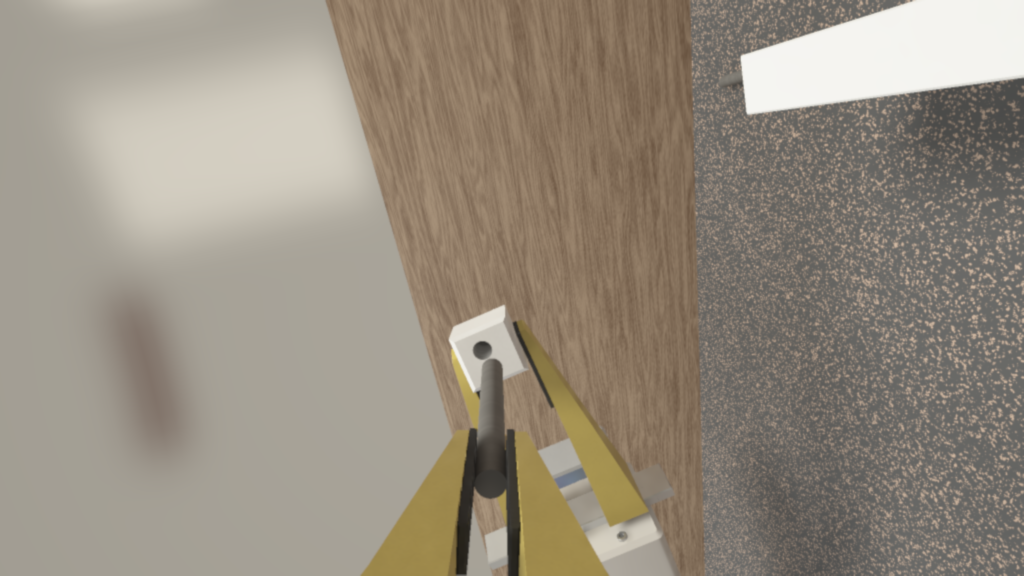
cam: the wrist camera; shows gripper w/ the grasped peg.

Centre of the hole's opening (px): [482, 350]
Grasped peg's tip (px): [492, 368]
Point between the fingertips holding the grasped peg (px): [491, 447]
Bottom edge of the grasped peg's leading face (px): [492, 378]
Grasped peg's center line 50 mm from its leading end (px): [491, 439]
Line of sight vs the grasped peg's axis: 21°
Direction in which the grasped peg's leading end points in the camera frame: [-0.03, -0.22, 0.97]
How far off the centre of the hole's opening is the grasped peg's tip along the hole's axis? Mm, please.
Can't tell exactly from nearly end-on: roughly 14 to 36 mm. A side view would settle it.
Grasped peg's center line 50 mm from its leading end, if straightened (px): [489, 424]
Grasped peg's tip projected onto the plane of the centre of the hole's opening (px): [492, 352]
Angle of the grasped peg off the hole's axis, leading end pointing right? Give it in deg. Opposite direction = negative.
0
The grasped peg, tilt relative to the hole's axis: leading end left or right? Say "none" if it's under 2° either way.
none
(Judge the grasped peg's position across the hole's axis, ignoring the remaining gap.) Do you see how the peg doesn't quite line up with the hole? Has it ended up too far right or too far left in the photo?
It's ended up too far right.
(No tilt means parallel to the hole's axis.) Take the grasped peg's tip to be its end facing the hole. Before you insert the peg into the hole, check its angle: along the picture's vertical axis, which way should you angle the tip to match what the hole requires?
Down
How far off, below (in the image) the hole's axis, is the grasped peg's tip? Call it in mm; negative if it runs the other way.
0.9
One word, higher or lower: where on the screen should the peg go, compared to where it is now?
higher
